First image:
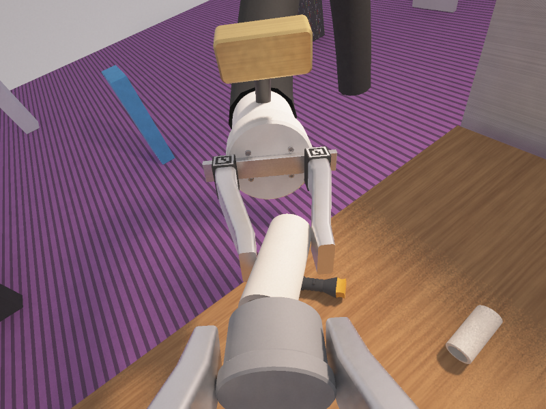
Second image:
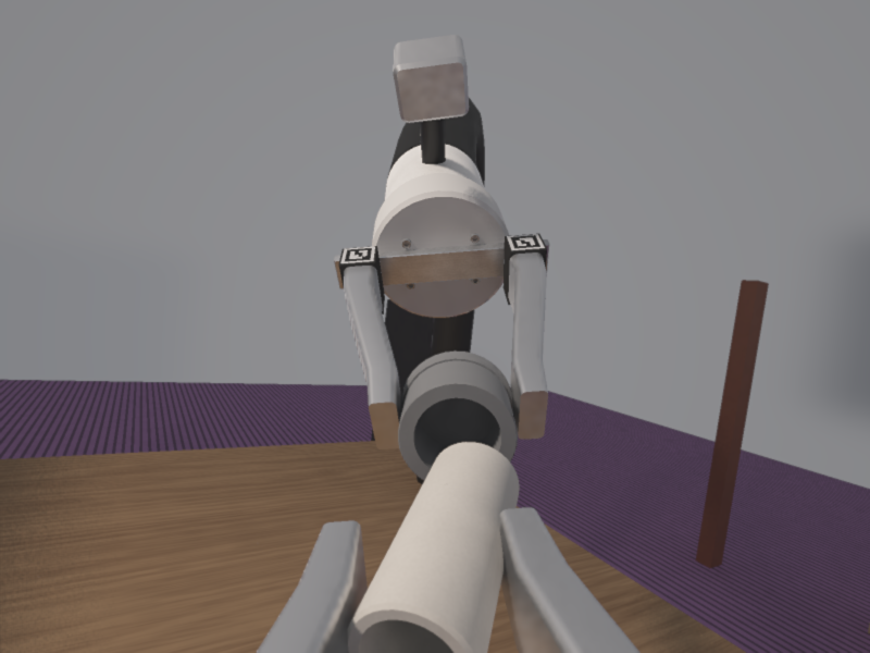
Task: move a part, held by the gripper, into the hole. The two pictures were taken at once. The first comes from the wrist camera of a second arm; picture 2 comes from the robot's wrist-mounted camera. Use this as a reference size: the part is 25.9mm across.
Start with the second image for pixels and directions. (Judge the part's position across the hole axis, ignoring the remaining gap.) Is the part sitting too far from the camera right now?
Yes
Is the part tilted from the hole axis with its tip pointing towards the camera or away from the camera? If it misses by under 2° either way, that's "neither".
neither
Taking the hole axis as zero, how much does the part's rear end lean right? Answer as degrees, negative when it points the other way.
-14
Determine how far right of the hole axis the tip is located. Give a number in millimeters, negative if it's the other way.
5
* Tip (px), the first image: [265, 313]
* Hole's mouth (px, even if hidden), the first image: [275, 325]
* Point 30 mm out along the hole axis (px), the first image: [274, 268]
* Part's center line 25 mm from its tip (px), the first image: [278, 272]
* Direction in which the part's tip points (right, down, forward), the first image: [-0.24, 0.58, -0.78]
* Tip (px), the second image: [474, 482]
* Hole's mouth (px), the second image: [457, 438]
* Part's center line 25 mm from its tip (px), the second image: [454, 539]
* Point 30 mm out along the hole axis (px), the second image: [458, 496]
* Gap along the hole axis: 11 mm
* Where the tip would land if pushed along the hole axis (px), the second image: [473, 461]
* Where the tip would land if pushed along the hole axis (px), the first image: [265, 336]
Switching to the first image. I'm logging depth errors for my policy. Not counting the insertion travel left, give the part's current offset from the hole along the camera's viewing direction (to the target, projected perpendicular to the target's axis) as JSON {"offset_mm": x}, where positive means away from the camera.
{"offset_mm": 9}
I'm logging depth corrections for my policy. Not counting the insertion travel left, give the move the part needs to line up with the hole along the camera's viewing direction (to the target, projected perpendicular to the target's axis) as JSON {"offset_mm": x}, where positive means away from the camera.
{"offset_mm": -9}
